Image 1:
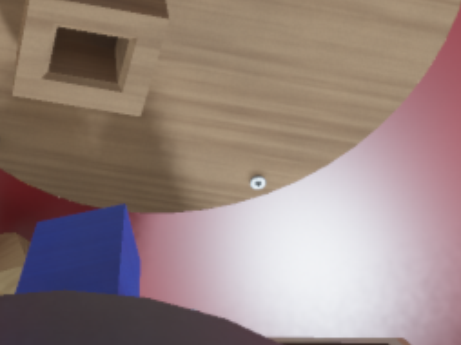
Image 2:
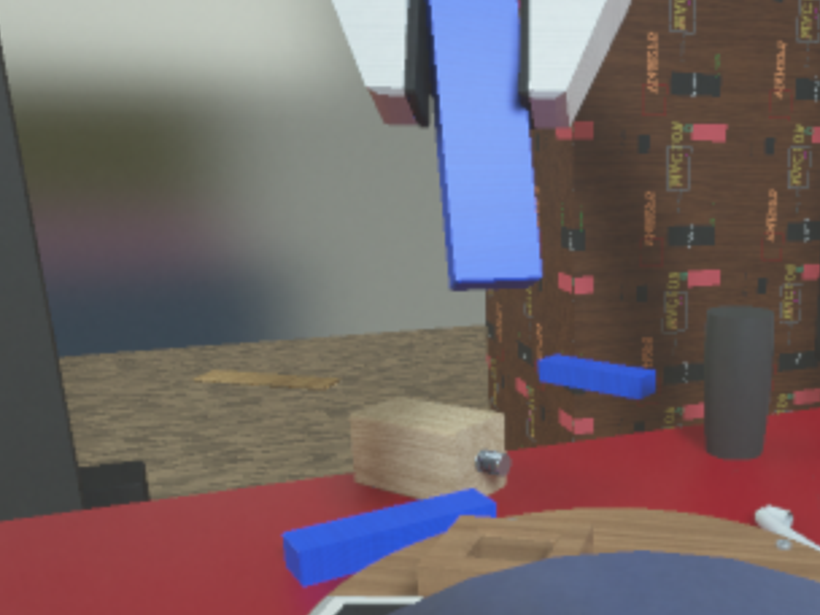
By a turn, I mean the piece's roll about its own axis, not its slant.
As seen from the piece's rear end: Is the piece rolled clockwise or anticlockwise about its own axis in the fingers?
Anticlockwise
